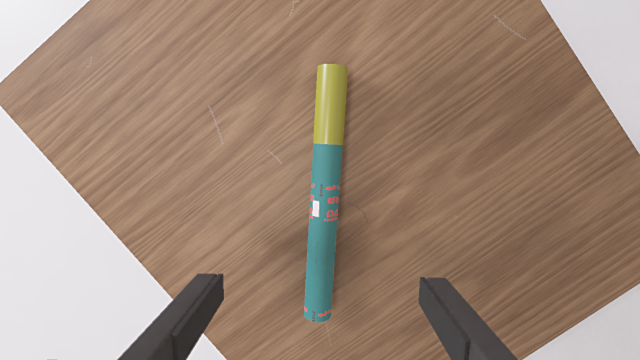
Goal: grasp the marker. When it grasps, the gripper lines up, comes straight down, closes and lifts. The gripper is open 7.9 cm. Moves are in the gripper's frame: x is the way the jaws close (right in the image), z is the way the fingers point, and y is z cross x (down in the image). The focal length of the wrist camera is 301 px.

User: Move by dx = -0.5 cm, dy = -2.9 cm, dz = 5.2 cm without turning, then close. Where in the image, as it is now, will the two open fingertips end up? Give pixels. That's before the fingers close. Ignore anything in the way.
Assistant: (244, 192) and (384, 194)

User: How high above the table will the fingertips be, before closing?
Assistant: 0.6 cm

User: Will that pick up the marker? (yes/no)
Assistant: yes
